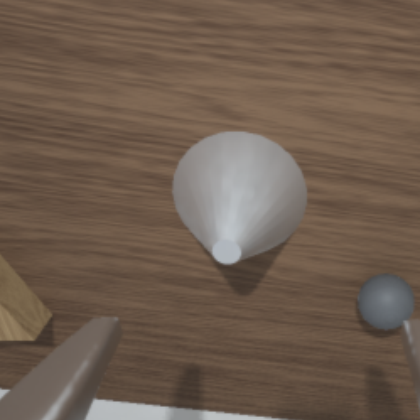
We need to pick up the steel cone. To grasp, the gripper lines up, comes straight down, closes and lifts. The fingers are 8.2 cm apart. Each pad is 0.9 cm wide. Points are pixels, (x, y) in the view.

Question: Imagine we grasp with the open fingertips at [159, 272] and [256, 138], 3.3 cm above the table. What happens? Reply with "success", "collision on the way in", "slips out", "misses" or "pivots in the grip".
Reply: slips out
